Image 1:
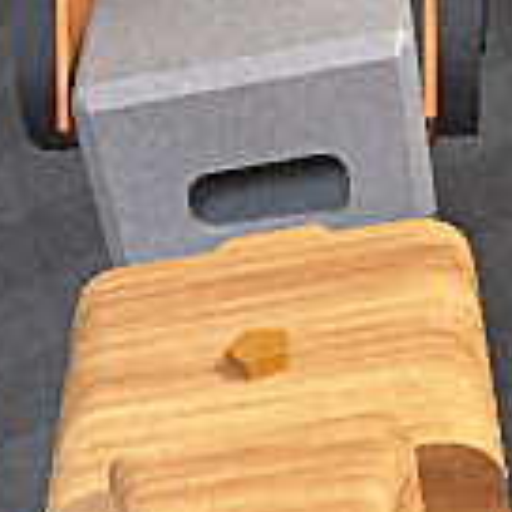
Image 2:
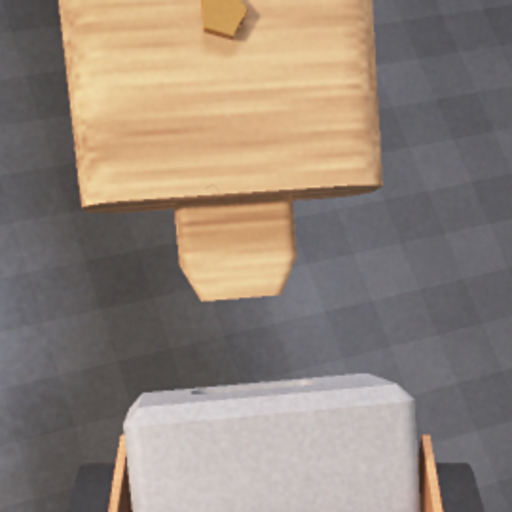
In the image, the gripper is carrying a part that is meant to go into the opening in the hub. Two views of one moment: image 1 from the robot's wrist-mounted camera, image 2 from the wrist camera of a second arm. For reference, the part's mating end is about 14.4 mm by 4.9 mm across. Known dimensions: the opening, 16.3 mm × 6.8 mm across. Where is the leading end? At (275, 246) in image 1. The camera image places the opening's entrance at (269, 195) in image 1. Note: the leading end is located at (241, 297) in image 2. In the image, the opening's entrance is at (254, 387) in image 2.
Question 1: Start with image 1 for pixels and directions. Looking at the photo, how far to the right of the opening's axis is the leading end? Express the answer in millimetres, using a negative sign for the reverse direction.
+0.7
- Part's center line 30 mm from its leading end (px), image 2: (219, 42)
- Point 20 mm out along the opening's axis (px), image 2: (241, 225)
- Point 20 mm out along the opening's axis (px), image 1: (268, 299)
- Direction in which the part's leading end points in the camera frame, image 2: [0.08, 0.98, 0.17]
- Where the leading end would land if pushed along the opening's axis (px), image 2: (248, 387)
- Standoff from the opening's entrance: 11.3 mm
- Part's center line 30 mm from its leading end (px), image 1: (275, 425)
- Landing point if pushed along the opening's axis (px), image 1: (275, 190)
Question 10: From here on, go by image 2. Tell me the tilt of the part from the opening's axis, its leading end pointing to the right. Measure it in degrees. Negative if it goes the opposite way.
0
